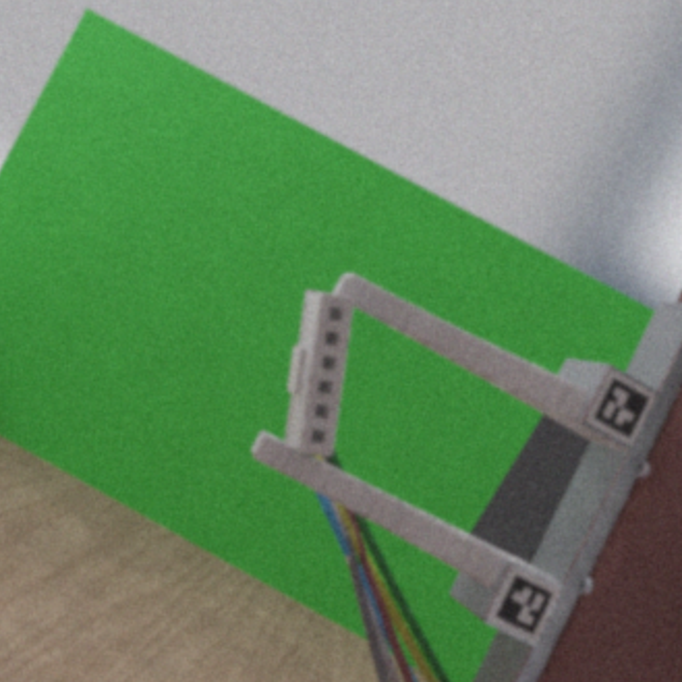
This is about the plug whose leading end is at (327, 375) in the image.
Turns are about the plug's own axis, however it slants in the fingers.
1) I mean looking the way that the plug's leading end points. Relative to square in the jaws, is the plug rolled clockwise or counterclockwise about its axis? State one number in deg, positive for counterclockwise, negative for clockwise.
-20
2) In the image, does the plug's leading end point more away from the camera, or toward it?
toward
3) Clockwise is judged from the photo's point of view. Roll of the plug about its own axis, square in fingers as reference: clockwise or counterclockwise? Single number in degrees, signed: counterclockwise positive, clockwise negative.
20
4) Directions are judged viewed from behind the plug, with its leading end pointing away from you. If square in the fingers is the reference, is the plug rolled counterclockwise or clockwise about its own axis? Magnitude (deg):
20 degrees clockwise
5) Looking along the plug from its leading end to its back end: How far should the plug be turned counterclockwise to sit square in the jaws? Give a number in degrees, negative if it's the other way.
-20
